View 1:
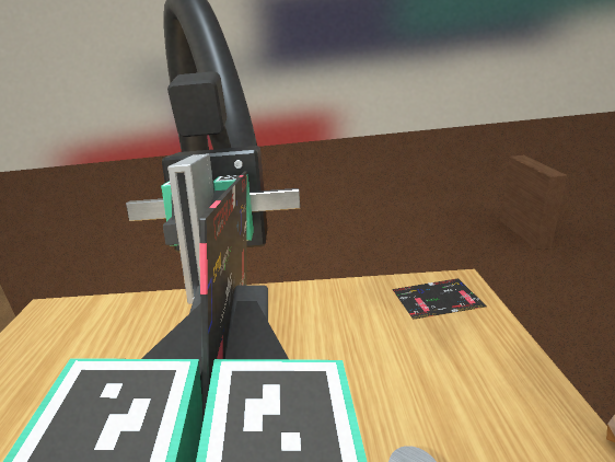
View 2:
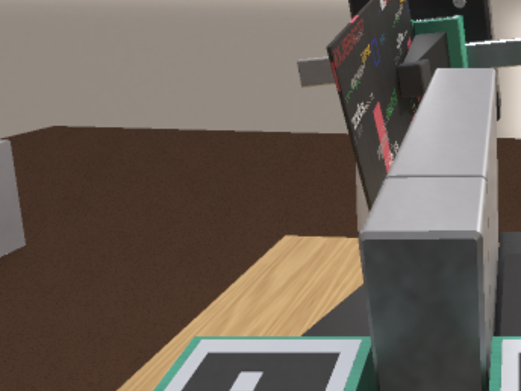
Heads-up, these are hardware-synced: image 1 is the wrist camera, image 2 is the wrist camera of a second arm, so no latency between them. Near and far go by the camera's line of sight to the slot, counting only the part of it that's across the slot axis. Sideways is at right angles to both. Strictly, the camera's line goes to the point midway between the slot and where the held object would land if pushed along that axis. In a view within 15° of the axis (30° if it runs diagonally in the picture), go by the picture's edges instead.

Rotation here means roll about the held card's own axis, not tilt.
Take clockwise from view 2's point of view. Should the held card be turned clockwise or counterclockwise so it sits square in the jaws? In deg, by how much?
0.0°

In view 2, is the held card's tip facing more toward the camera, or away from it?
toward
